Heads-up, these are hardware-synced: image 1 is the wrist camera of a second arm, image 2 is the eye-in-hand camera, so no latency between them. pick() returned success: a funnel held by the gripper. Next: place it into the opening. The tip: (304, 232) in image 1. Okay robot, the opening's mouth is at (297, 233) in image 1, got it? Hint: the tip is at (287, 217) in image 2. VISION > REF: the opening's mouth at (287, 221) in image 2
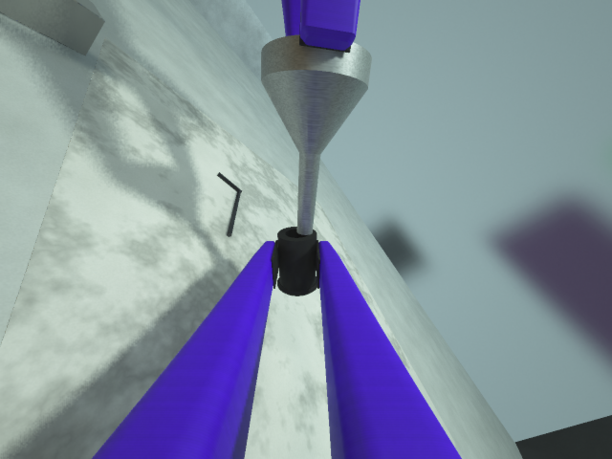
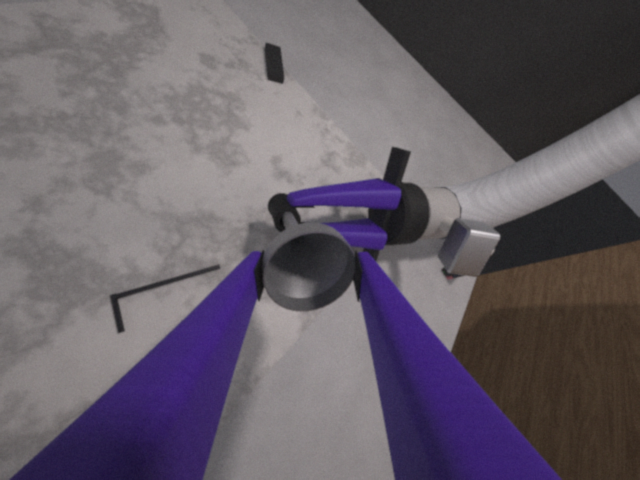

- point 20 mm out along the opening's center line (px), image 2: (292, 233)
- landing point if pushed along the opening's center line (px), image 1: (304, 232)
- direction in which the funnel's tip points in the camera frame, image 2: [-0.27, -0.44, 0.86]
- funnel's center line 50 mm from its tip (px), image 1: (311, 131)
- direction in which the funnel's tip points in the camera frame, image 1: [-0.07, 0.94, 0.33]
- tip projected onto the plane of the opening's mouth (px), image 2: (287, 216)
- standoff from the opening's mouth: 0.4 mm
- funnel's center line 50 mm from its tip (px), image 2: (300, 247)

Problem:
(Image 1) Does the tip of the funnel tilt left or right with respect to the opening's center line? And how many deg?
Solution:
left, 4°

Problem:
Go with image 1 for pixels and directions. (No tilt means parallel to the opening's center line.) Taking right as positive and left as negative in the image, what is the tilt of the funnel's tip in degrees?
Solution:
-4°

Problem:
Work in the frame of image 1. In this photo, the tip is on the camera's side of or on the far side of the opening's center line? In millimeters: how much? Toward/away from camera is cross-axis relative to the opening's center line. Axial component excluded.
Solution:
far side, 0.3 mm

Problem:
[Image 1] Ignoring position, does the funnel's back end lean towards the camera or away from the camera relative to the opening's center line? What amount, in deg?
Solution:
away, 2°

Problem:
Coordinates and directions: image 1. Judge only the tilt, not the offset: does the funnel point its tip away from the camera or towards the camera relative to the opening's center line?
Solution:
towards
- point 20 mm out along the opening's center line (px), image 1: (296, 196)

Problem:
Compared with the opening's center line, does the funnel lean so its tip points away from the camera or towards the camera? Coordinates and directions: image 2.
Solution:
away

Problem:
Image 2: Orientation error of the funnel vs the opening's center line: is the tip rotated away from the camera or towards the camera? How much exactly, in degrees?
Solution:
away, 4°
